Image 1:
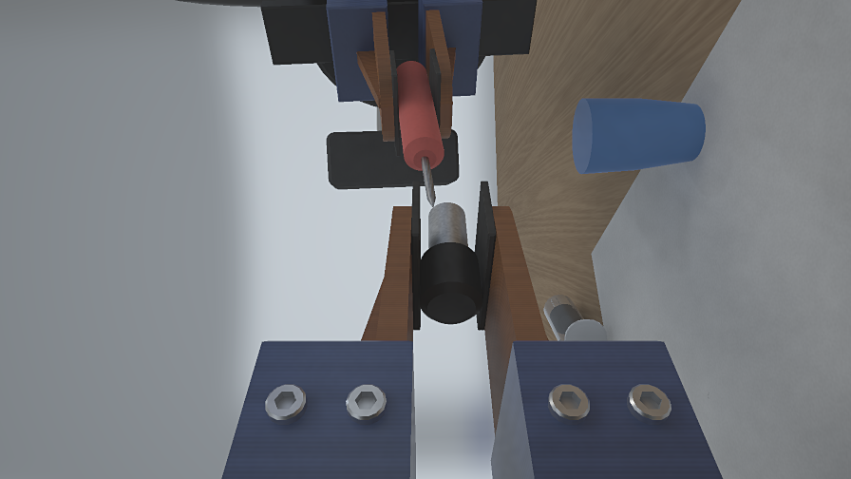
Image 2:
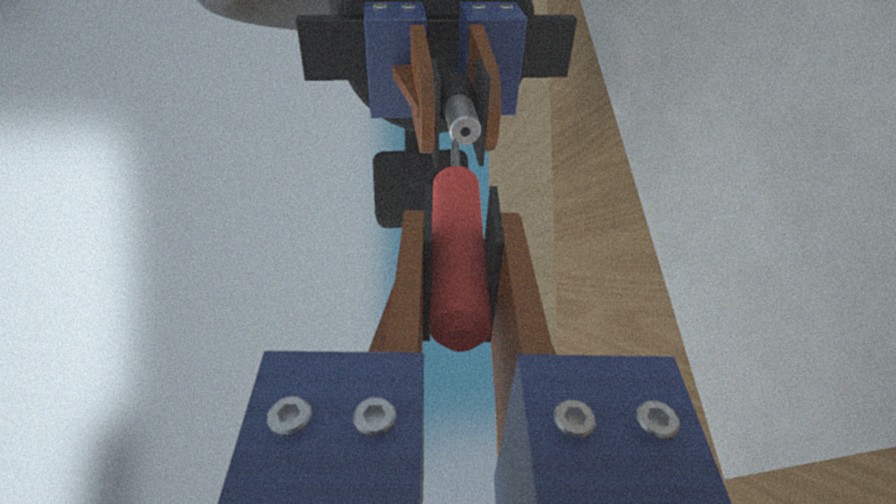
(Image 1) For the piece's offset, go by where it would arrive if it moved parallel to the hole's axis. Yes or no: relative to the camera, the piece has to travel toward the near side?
No
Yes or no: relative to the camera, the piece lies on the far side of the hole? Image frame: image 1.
No
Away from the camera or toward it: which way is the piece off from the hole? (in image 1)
toward
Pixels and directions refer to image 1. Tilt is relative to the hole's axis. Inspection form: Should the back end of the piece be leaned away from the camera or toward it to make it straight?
The back end should be leaned 3° away from the camera.
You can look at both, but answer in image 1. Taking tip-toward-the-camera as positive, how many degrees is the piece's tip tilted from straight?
-3 degrees
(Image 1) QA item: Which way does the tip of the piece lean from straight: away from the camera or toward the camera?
The tip leans 3° away from the camera.
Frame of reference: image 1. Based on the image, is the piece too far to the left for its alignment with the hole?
Yes
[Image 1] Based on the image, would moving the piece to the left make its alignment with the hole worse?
Yes
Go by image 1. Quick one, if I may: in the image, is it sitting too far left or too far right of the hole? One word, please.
left
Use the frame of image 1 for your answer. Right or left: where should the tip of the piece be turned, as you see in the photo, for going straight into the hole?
left
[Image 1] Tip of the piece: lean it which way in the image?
Left
